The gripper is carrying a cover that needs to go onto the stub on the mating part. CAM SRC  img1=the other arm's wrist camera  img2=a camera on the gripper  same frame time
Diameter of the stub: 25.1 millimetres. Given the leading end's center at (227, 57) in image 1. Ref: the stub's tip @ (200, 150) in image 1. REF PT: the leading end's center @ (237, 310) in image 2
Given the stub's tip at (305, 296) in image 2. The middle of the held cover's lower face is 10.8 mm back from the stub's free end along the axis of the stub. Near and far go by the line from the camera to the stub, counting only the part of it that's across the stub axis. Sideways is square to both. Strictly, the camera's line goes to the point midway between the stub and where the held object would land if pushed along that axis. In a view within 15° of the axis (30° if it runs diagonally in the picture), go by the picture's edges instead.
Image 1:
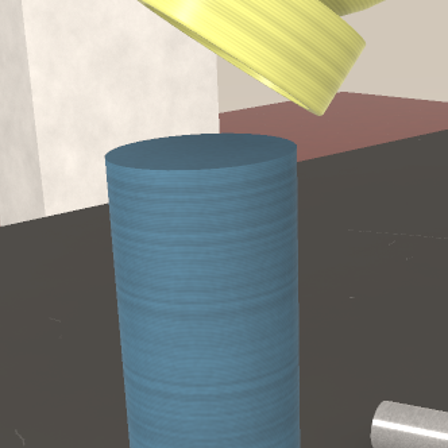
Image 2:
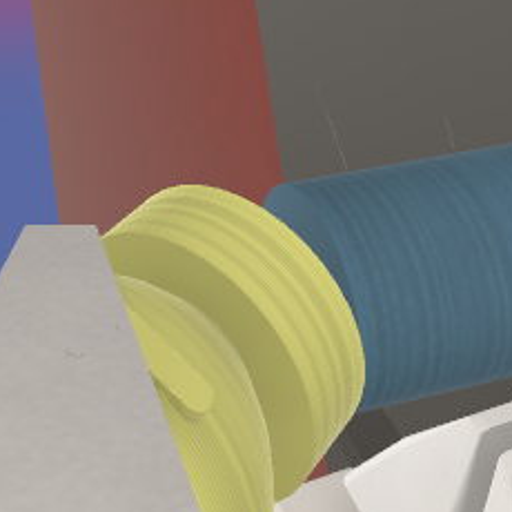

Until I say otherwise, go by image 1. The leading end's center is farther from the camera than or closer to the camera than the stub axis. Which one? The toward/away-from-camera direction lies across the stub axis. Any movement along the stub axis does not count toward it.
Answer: Farther
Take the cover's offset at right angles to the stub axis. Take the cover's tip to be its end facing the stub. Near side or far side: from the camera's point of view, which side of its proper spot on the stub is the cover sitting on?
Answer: Far side
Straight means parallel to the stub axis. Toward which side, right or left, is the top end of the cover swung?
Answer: right
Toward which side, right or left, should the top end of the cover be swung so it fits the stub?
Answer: left
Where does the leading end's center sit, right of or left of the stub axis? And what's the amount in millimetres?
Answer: 4.0 mm right
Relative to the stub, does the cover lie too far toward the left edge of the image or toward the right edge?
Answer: It lies too far toward the right edge.
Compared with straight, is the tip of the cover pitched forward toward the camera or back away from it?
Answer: The tip is pitched forward toward the camera.
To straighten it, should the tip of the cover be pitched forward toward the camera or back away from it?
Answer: The tip should be pitched back away from the camera.
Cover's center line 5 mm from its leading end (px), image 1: (247, 22)
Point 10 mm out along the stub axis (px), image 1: (196, 70)
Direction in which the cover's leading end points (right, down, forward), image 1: [-0.52, 0.81, 0.26]
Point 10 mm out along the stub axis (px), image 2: (224, 313)
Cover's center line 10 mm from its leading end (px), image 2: (184, 365)
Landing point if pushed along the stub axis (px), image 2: (329, 291)
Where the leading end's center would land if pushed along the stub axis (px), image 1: (230, 140)
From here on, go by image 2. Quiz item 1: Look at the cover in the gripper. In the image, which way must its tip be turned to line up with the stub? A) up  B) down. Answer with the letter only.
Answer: B
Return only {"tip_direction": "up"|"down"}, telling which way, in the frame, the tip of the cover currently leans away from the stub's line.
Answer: {"tip_direction": "up"}
